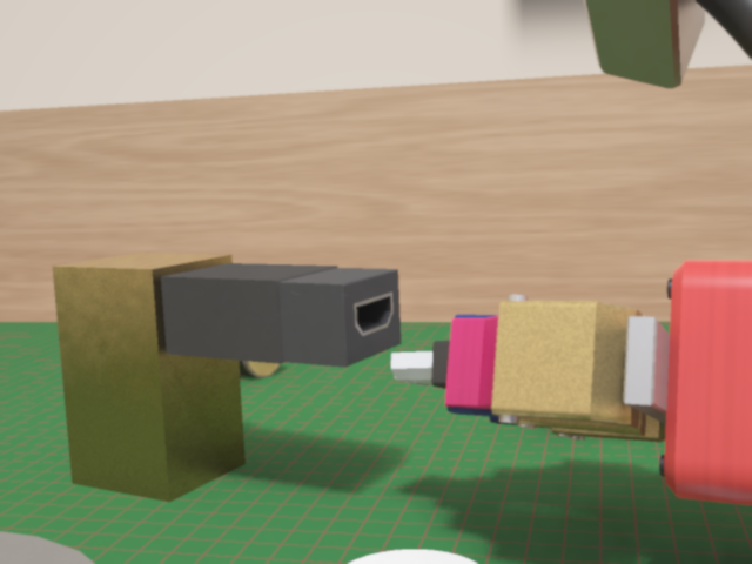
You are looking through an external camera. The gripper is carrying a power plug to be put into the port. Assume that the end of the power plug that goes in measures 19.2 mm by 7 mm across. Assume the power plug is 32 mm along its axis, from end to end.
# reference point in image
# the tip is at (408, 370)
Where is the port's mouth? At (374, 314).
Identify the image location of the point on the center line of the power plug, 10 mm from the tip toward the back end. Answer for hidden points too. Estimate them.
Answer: (439, 369)
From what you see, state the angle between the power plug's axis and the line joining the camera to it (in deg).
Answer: 59
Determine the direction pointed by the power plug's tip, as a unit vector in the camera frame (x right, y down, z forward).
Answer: [-0.84, 0.07, 0.54]
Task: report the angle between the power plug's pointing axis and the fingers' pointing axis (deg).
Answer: 9
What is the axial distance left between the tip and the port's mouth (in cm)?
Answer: 1.04
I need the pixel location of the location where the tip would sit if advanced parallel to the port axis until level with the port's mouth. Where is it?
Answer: (376, 367)
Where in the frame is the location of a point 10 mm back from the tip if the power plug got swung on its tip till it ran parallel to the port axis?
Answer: (440, 373)
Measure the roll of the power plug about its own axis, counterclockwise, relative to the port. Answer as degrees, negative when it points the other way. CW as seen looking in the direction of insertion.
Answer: -20
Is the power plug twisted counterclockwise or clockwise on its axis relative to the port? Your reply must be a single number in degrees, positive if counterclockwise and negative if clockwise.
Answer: -20
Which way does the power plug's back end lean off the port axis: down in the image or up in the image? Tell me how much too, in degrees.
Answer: 6° up
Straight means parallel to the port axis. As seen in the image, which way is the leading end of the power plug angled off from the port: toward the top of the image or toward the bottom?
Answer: bottom
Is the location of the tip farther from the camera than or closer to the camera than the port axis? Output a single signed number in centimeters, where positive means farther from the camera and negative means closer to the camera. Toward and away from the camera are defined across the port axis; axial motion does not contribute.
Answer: 0.31
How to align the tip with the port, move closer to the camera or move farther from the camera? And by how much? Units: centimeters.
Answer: 0.31 cm closer
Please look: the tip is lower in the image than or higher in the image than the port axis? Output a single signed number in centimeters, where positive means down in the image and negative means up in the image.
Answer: 1.51
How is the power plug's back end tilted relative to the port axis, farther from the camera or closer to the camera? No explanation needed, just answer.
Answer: closer
